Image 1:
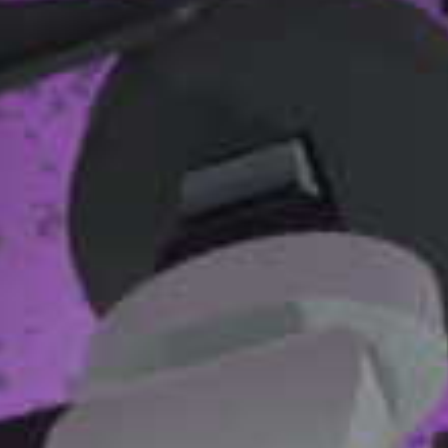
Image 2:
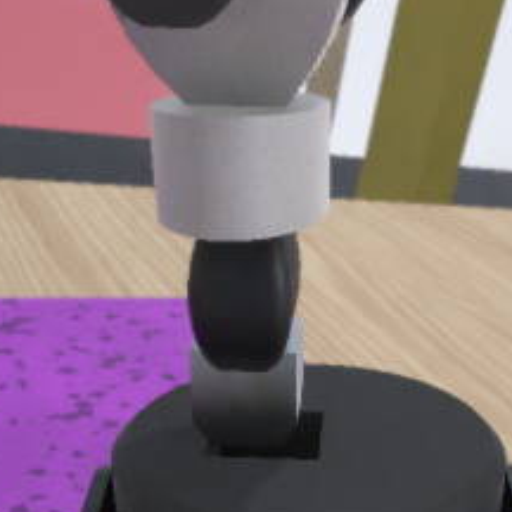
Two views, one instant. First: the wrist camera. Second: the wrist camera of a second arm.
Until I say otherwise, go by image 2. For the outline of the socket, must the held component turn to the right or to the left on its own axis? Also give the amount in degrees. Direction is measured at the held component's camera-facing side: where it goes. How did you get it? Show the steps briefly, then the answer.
Across its tip, its midline runs from (217, 429) to (285, 431)
Matched to the socket, that would run from (217, 429) to (285, 431)
So it's rolled about 0°
So: 0 degrees
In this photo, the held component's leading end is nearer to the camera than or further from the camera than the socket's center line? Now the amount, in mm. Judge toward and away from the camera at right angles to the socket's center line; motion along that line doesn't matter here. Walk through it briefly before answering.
Image 2: tip at (251, 430), socket at (266, 432)
Image 1: tip at (261, 191), socket at (267, 205)
Let g be the gap along the axis, d the offset away from image 2's camera, and s the offset to the right in image 2
s ≈ -2.2 mm
In image 2 it looks 0.3 mm out along the axis: 0.9 g + 0.43 d = 0.3
In image 1 it looks -0.7 mm across the axis (right is positive): 0.89 d + 0.46 s = -0.7
Solving: g = 0.2 mm, d = 0.4 mm
So: 0.4 mm further
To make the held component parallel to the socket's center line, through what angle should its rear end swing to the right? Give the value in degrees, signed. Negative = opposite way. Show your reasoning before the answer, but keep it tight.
Tip at (251, 430)
50 mm back along its center line: (241, 60)
If it were straight, that would be at (241, 60)
The difference has a component of 0.2 px to the right
At about 8.22 px/mm, that's 0.2 / 8.22 = 0.0 mm
Its rear end leans asin(0.0 / 50) = 0° that way
So: 0
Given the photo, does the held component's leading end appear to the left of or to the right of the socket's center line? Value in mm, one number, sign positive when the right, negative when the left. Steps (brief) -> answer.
Tip at (251, 430), socket at (266, 432)
Gap along the axis ≈ 0.2 mm
Pushed straight in, it lands at (251, 432)
Its miss has a component of 14.7 px to the left
Scale that way ≈ 6.72 px/mm
Offset = 14.7 / 6.72 = 2.2 mm
So: -2.2
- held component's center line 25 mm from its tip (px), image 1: (258, 296)
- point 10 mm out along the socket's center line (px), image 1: (266, 245)
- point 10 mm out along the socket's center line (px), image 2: (264, 369)
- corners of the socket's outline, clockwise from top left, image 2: (219, 408), (323, 411), (318, 460), (201, 456)
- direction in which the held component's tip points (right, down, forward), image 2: [-0.01, 0.89, 0.45]
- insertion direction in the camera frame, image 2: [-0.01, 0.89, 0.45]
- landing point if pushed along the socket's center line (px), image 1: (261, 190)
